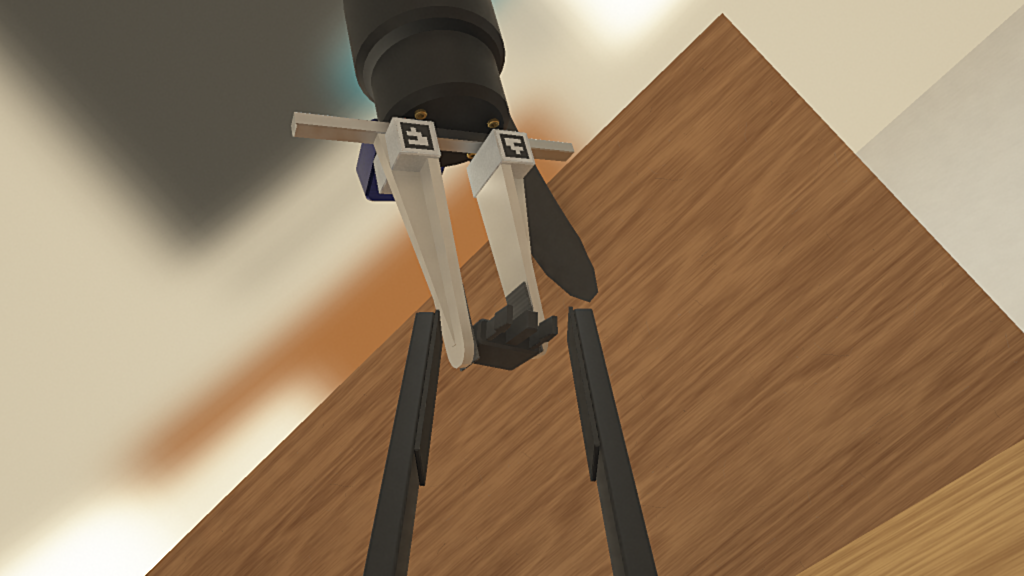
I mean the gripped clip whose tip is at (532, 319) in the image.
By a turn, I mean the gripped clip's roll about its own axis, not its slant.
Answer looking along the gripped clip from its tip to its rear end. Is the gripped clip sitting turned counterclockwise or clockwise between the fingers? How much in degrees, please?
clockwise, 17°

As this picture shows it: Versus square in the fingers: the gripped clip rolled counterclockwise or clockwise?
clockwise

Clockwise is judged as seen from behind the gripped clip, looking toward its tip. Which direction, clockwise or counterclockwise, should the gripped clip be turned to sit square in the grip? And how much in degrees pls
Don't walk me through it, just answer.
clockwise, 17°
